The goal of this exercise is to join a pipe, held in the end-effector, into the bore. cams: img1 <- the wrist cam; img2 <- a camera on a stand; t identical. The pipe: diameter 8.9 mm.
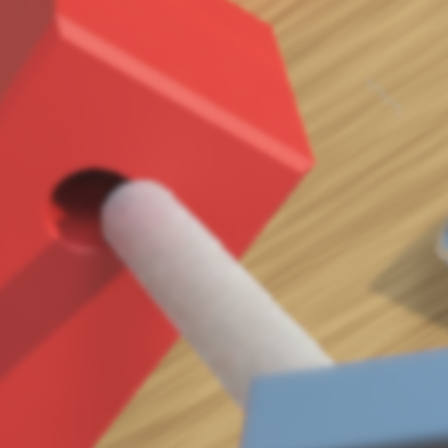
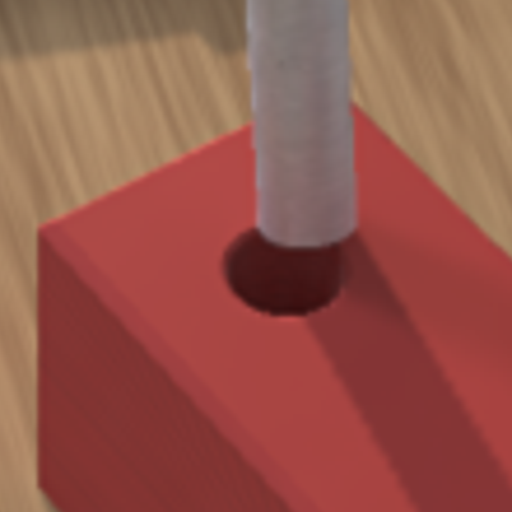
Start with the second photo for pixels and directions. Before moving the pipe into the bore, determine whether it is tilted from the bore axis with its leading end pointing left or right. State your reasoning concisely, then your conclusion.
Leading end at (308, 222)
10 mm back along its center line: (303, 125)
If it were straight, that would be at (314, 145)
The difference has a component of 12.8 px left
At about 11.17 px/mm, that's 12.8 / 11.17 = 1.1 mm
Its tail end leans asin(1.1 / 10) = 6° that way, so its leading end points right
Answer: Right

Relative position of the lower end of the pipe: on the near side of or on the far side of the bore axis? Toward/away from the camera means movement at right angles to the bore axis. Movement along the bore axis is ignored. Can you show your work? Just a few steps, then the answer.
The second photo: leading end at (308, 222), bore at (285, 269)
The first photo: leading end at (139, 218), bore at (95, 211)
Let g be the gap along the axis, d the offset away from the second photo's camera, and s the offset to the right in the second photo
s ≈ 1.7 mm
In the second photo it looks 4.4 mm out along the axis: 0.68 g + 0.74 d = 4.4
In the first photo it looks 4.9 mm across the axis (right is positive): 0.96 d + 0.28 s = 4.9
Solving: g = 1.5 mm, d = 4.6 mm
Answer: Far side

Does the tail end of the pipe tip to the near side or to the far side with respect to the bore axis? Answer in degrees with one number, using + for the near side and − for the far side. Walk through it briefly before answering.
Leading end at (308, 222)
10 mm back along its center line: (303, 125)
If it were straight, that would be at (314, 145)
The difference has a component of 22.3 px to the far side
At about 8.01 px/mm, that's 22.3 / 8.01 = 2.8 mm
Its tail end leans asin(2.8 / 10) = 16° that way, so its leading end points to the near side
Answer: -16
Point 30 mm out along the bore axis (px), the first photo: (107, 370)
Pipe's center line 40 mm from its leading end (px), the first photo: (265, 361)
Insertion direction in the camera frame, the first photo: [-0.19, -0.61, 0.77]
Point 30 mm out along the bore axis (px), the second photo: (304, 28)
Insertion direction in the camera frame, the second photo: [0.01, 0.59, 0.81]
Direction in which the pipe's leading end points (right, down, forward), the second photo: [0.09, 0.80, 0.60]
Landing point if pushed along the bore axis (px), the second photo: (307, 233)
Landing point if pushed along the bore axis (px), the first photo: (139, 211)
